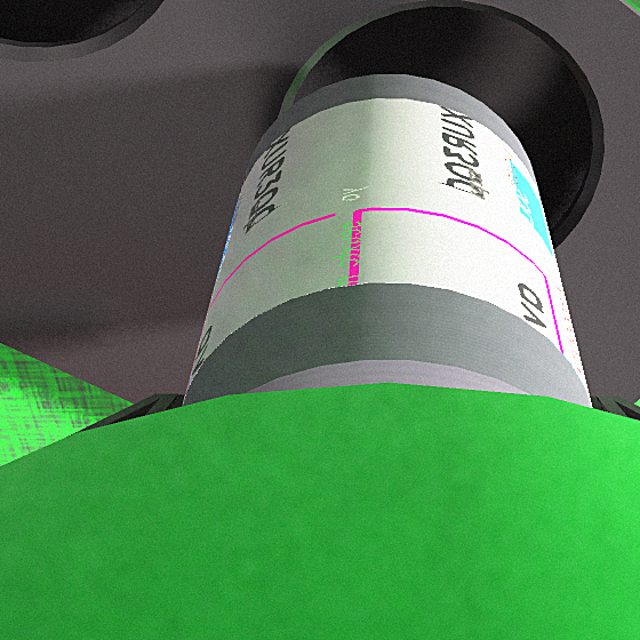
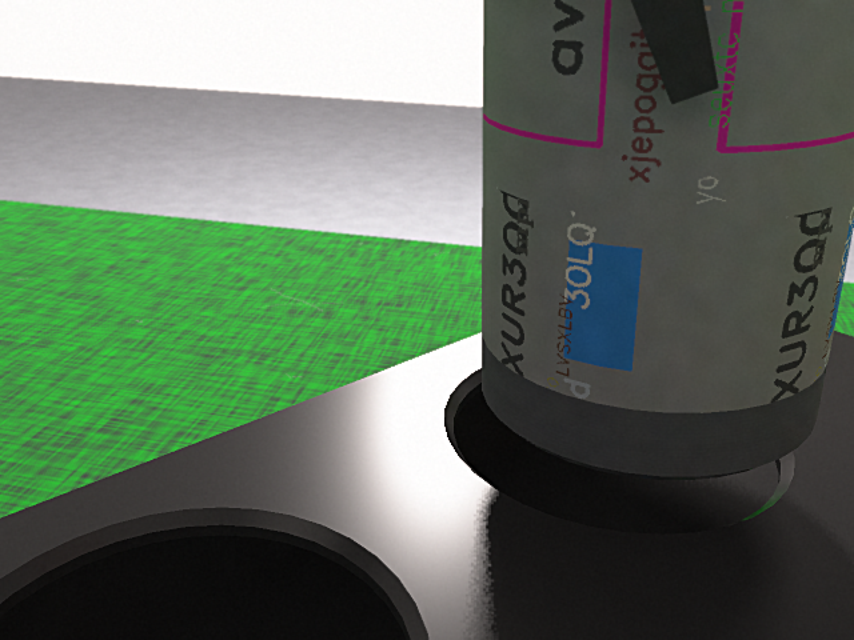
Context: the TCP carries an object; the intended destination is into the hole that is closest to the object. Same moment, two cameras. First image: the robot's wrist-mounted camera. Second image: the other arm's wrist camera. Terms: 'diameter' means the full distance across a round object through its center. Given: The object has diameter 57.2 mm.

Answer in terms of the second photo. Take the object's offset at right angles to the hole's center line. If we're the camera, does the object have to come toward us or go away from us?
away from us
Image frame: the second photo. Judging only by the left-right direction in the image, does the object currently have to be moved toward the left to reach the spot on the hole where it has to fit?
Yes
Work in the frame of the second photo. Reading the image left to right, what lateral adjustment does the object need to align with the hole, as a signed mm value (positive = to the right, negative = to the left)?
-4 mm
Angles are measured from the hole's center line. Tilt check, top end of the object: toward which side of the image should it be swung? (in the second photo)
Right
